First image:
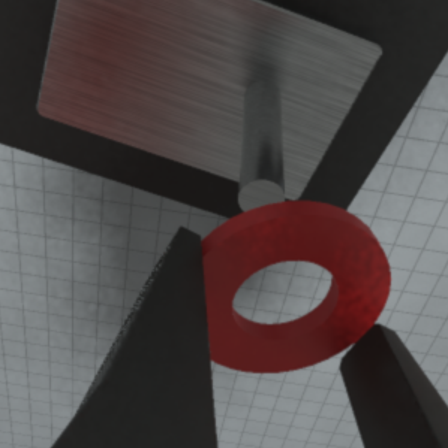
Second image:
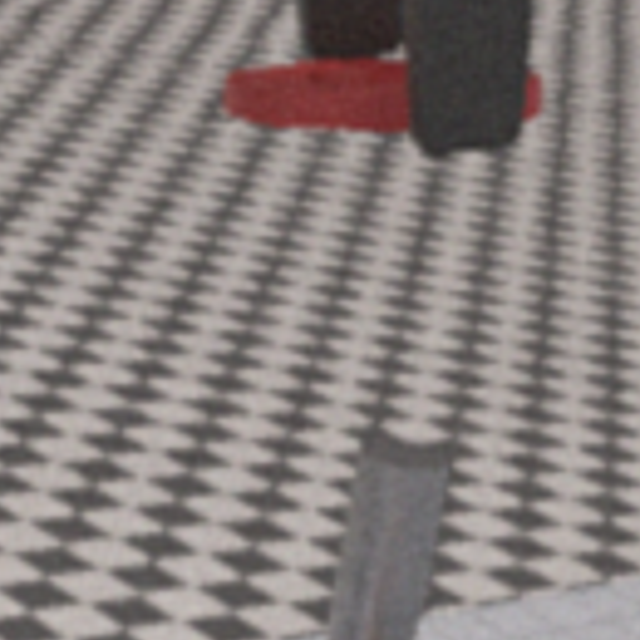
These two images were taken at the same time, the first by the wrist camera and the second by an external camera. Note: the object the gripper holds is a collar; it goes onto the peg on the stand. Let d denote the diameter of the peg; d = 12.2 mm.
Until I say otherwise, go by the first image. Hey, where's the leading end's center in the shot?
(280, 286)
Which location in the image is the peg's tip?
(261, 199)
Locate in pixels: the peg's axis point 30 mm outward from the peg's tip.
(260, 274)
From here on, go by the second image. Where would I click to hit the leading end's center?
(384, 112)
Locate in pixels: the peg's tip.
(404, 453)
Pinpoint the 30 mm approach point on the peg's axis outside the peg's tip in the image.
(442, 241)
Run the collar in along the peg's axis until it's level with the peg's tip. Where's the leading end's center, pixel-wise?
(325, 460)
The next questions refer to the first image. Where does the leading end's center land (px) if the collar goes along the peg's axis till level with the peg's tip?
(277, 158)
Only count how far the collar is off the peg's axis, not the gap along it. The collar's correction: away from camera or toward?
Away from the camera.
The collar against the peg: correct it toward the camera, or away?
away
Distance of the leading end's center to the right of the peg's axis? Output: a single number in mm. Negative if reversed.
4.0
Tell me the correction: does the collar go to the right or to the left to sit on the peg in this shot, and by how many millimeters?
To the left, 4.0 millimeters
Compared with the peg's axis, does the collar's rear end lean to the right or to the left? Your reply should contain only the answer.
Right
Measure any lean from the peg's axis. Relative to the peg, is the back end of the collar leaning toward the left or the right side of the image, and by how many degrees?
Toward the right side, 11.4 degrees
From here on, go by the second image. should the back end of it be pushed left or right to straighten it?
right
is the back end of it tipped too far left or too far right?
left
